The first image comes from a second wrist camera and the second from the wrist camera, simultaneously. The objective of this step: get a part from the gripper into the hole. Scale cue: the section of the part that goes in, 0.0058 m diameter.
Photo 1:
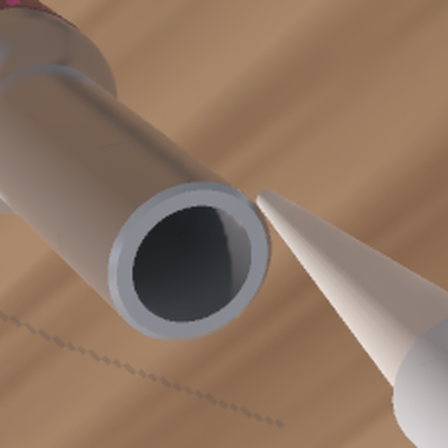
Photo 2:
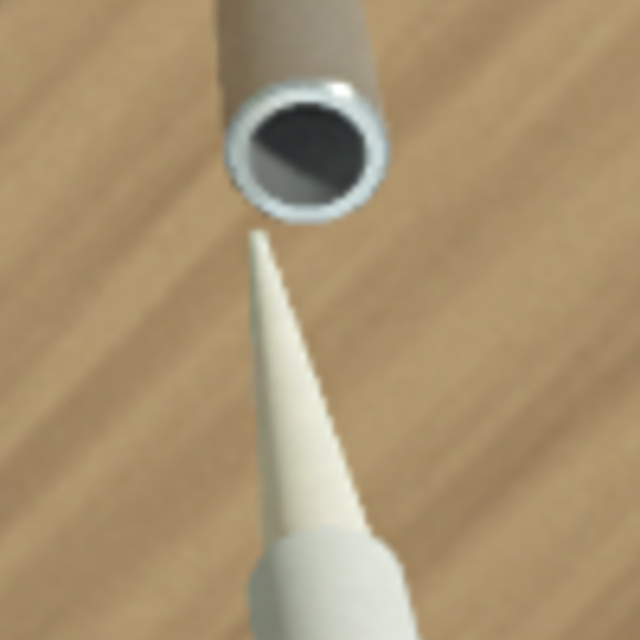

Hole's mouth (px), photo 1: (192, 264)
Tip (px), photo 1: (266, 198)
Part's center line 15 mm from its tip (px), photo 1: (361, 282)
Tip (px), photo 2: (255, 239)
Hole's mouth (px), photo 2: (307, 155)
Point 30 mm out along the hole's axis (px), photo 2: (351, 495)
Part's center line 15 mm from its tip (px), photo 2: (287, 399)
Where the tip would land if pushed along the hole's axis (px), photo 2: (254, 220)
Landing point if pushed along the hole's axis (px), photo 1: (253, 189)
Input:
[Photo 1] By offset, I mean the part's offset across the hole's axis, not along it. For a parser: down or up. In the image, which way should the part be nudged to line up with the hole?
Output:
down
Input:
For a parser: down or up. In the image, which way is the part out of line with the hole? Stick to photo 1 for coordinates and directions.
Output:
up
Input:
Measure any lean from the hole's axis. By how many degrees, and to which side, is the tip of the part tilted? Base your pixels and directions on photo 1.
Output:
3.6° to the right
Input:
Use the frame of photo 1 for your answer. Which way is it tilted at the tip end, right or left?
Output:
right
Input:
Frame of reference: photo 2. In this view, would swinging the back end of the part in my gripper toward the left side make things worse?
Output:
No
